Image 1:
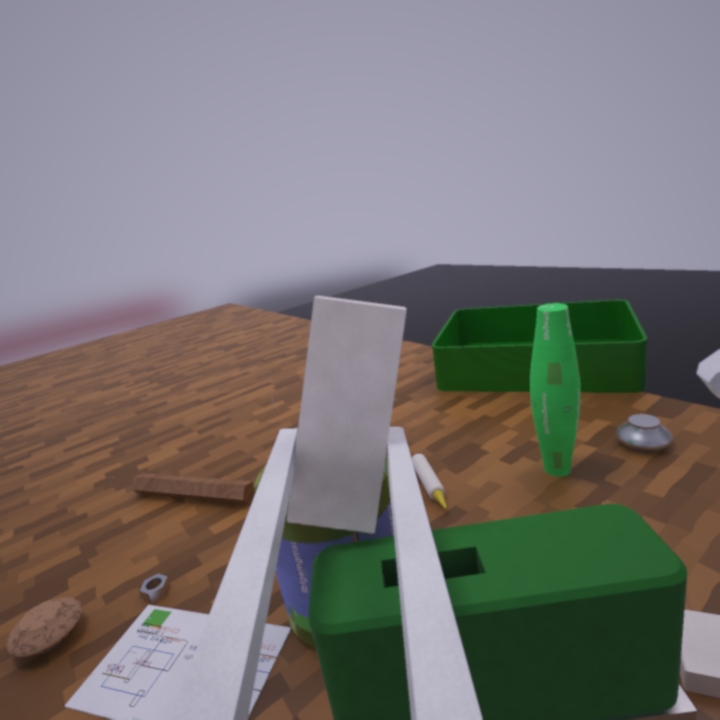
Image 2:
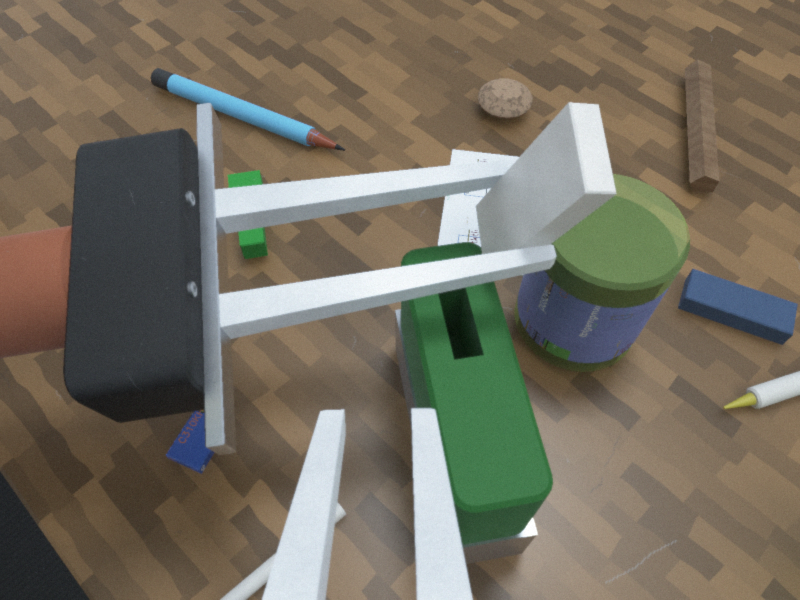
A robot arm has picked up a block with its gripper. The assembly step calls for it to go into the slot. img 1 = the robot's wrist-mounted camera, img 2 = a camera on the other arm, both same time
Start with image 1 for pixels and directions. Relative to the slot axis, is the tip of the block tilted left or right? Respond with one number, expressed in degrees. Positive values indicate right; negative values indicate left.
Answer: -17.4
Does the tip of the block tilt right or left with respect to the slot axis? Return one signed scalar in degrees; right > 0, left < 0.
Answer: -17.4
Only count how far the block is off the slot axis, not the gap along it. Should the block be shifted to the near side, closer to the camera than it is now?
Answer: Yes
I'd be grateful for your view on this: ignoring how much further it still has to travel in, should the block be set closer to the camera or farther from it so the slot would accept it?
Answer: closer
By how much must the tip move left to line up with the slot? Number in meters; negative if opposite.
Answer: -0.028
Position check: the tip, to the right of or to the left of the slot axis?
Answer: Left
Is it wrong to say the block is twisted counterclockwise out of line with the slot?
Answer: Yes
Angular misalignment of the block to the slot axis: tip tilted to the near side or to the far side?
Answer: Near side
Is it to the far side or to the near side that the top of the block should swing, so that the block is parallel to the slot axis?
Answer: Near side
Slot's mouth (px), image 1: x=431, y=566
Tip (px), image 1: x=331, y=521
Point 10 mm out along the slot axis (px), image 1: x=427, y=539
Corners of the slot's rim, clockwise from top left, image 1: x=380, y=560, x=475, y=546, x=486, y=573, x=383, y=588
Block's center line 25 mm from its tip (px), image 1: x=341, y=448
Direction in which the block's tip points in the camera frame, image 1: [-0.13, 0.99, 0.09]
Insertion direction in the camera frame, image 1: [0.16, 0.94, 0.31]
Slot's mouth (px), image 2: x=460, y=322
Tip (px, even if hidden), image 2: x=491, y=241
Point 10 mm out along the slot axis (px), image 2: x=462, y=308
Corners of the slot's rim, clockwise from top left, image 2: x=437, y=290, x=465, y=286, x=484, y=355, x=454, y=359
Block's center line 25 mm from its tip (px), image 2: x=519, y=214
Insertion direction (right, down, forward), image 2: [0.00, 0.52, 0.85]
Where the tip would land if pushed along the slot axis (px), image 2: x=489, y=251
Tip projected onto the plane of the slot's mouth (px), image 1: x=334, y=538
